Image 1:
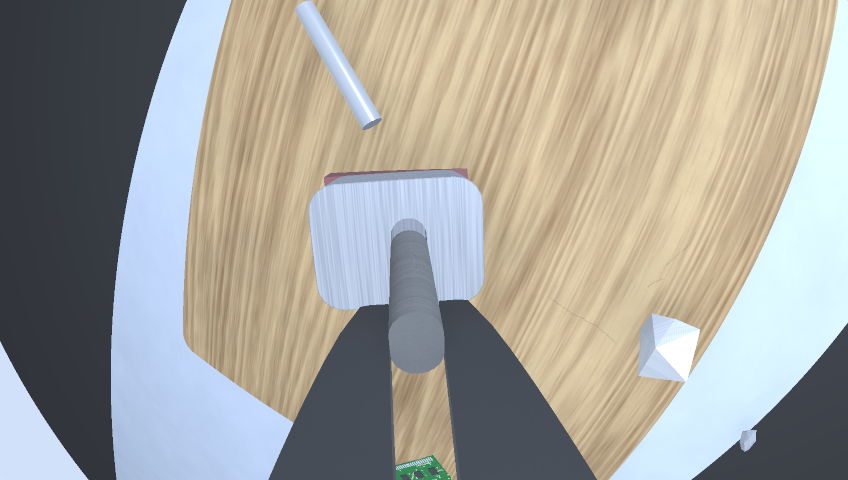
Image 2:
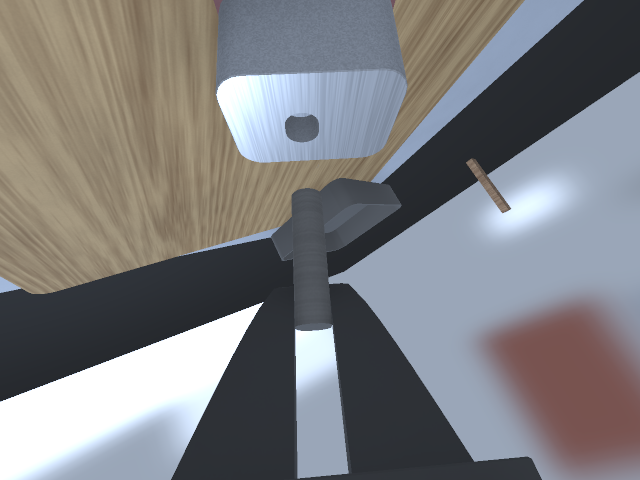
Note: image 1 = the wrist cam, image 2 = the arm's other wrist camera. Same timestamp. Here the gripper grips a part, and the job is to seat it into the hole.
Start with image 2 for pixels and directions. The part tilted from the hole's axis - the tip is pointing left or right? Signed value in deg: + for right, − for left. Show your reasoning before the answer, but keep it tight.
Tip at [306, 200]
50 mm back along its center line: [312, 310]
If it were straight, that would be at [313, 312]
The difference has a component of 0.9 px left
At about 2.53 px/mm, that's 0.9 / 2.53 = 0.4 mm
Its back end leans asin(0.4 / 50) = 0° that way
Answer: 0
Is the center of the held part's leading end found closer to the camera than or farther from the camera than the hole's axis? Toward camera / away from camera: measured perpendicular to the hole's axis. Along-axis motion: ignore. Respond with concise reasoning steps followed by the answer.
Image 2: tip at [306, 200], hole at [302, 128]
Image 1: tip at [409, 254], hole at [409, 241]
Let g be the gap along the axis, d the offset away from image 2's camera, and s the offset to the right in image 2
s ≈ 0.0 mm
In image 2 it looks 30.4 mm out along the axis: 0.79 g + 0.61 d = 30.4
In image 1 it looks 4.7 mm out along the axis: 0.24 g - 0.97 d + 0.01 s = 4.7
Solving: g = 35.4 mm, d = 3.9 mm
Answer: farther
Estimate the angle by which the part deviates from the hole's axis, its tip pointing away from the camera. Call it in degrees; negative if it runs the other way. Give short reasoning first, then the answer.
If it were straight, the part would be seen about 65° from end-on
It's seen about 57° from end-on
Its back end leans 65 - 57 = 8° closer to the camera, so its tip points farther from the camera
Answer: 8
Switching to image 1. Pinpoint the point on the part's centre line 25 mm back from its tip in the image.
[412, 286]
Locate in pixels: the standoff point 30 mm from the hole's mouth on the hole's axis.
[410, 260]
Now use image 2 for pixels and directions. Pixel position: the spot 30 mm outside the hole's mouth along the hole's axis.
[305, 185]
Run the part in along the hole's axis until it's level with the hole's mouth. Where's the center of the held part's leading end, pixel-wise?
[302, 133]
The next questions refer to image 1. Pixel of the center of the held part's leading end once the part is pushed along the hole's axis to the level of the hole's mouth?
[408, 233]
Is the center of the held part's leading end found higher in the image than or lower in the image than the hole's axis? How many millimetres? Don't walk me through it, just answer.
3.8 mm higher
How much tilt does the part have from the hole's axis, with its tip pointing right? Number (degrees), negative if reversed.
-1
